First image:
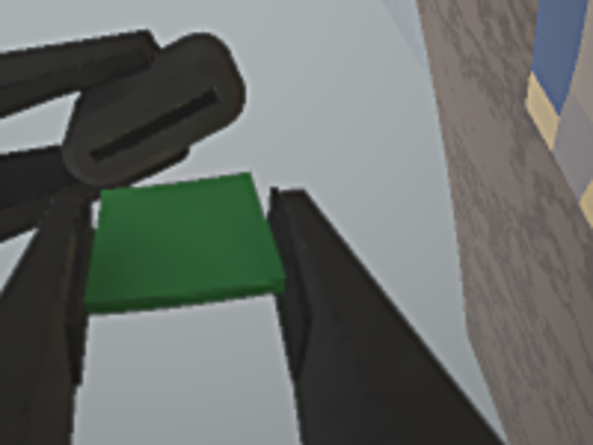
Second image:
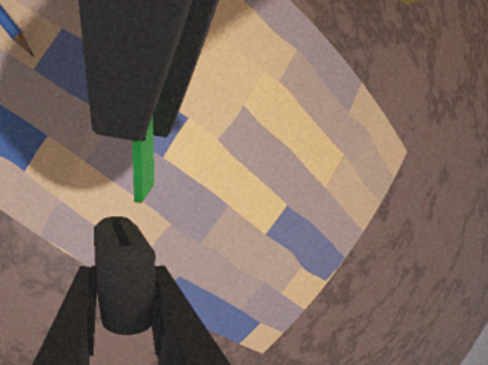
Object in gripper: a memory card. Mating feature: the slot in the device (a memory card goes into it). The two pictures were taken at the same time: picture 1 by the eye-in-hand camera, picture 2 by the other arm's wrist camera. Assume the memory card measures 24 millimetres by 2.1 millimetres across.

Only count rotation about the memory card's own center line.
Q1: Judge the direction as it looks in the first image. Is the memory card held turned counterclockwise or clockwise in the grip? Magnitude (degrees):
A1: 7.2° counterclockwise

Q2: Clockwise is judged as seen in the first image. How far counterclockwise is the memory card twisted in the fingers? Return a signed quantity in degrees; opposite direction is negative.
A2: +7.2

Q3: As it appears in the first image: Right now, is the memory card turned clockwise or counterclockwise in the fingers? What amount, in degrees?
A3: 7.2° counterclockwise

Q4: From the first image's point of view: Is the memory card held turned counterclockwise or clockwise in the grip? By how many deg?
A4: 7.2° counterclockwise
